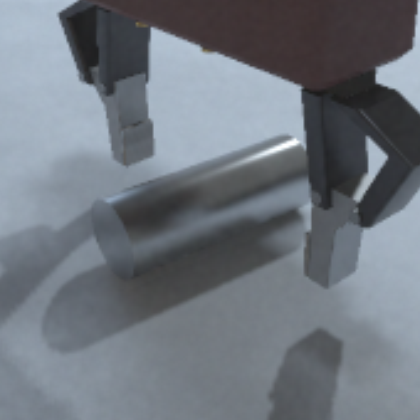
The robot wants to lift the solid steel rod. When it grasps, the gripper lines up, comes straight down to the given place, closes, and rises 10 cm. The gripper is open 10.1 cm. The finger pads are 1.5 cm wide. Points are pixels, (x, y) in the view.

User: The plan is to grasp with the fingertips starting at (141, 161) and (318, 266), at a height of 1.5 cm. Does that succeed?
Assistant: Yes
